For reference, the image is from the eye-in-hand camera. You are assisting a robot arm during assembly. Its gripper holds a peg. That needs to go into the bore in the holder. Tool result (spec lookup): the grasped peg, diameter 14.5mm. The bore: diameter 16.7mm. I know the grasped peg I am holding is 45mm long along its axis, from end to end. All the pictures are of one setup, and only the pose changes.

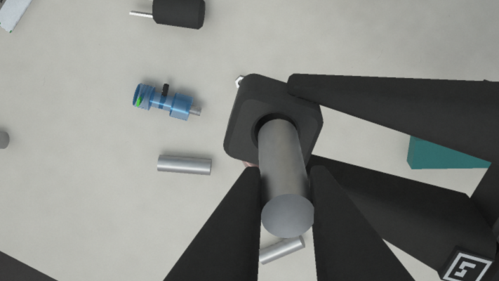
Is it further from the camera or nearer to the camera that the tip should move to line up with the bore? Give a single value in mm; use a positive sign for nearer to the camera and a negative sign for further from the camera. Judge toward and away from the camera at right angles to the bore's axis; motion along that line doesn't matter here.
-3.1
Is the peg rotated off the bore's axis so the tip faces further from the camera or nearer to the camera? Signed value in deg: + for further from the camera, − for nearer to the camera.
-0.2

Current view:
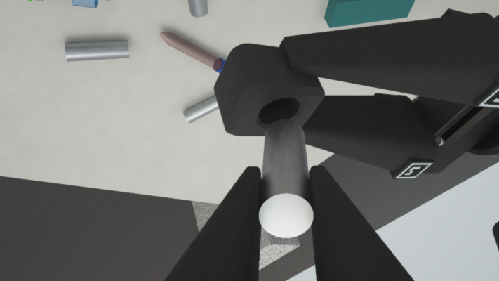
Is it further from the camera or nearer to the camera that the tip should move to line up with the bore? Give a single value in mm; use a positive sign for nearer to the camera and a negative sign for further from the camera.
-1.4
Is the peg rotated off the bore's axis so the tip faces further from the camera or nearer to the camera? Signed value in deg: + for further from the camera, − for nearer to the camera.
33.9
